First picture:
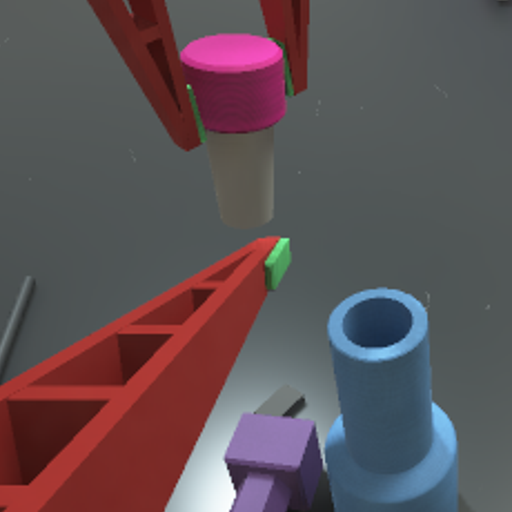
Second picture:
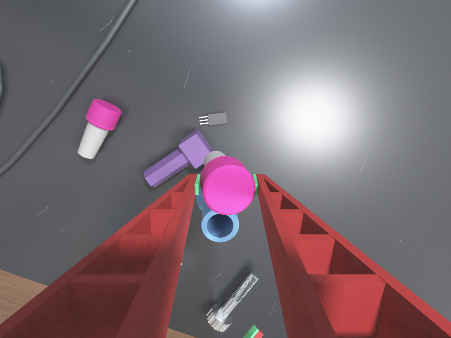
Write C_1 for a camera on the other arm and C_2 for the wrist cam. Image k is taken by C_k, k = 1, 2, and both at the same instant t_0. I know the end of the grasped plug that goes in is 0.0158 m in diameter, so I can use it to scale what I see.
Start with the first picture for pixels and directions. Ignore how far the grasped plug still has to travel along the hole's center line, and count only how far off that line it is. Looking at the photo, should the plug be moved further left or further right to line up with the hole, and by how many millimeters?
Further right, 26 mm

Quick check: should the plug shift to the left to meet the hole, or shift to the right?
It should shift to the right.

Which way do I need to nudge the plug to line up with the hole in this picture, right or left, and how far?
Right, 26 mm

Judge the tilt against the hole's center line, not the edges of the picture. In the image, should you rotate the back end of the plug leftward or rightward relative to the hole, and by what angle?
Leftward, 6.1°

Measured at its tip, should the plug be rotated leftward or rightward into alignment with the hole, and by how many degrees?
Rightward, 6.1°

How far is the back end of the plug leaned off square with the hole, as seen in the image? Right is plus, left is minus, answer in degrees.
6.1°

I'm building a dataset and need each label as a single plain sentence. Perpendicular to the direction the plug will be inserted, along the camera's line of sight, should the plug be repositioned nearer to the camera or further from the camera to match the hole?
It should be repositioned nearer to the camera.

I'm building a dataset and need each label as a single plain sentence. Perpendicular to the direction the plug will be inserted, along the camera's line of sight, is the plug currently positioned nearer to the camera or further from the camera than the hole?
It is positioned further from the camera.

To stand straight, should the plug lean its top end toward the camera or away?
toward
